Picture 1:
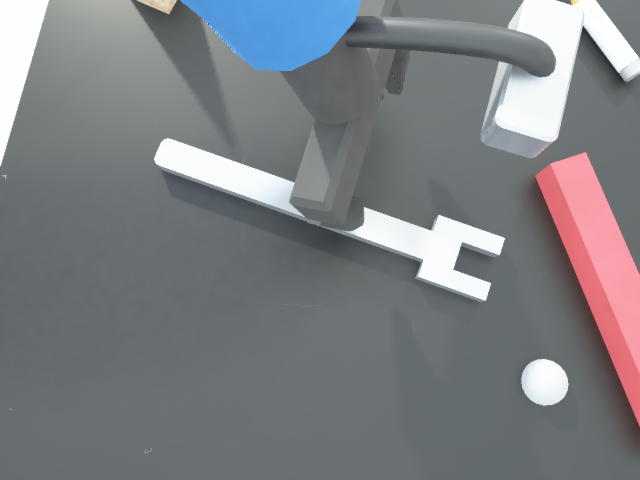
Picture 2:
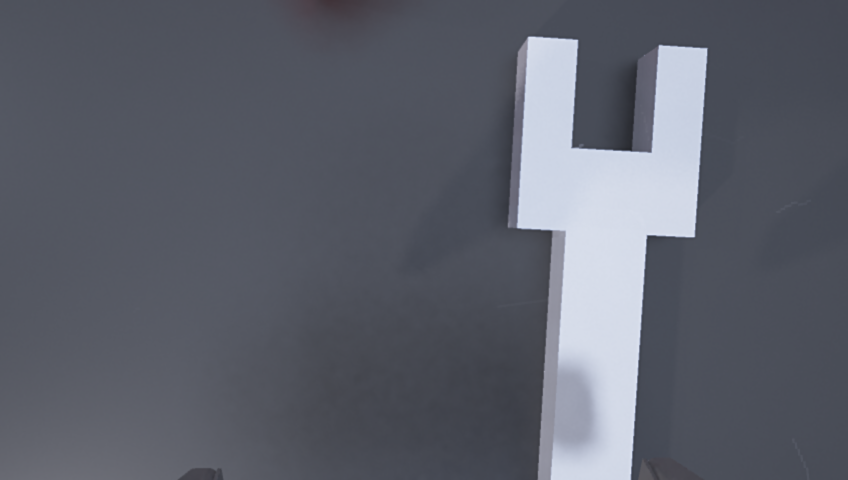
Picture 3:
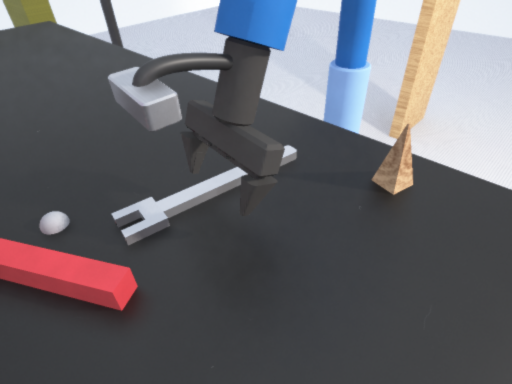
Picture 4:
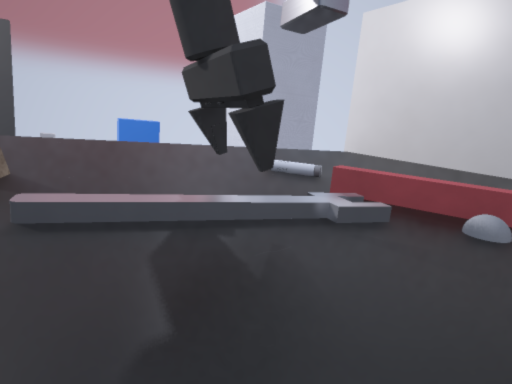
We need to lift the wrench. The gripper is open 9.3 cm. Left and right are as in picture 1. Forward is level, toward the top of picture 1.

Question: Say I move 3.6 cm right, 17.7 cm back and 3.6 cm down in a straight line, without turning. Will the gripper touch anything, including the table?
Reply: Yes
